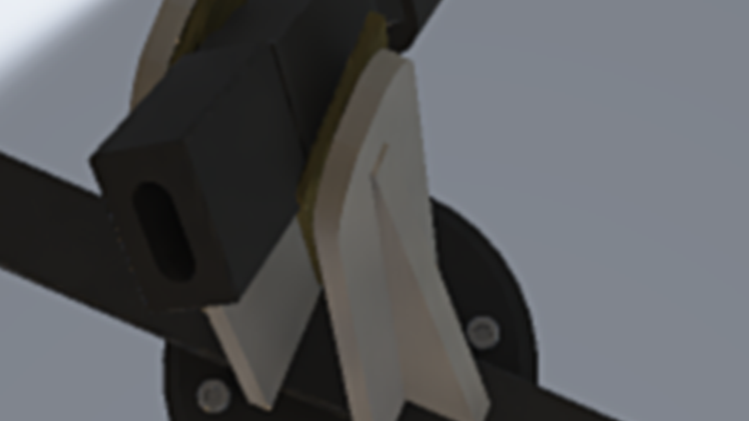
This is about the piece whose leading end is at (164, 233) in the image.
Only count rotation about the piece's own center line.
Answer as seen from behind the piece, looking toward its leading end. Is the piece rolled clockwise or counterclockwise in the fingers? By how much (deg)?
31° clockwise

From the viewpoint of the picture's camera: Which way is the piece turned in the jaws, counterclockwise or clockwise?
counterclockwise

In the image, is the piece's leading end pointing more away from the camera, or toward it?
toward
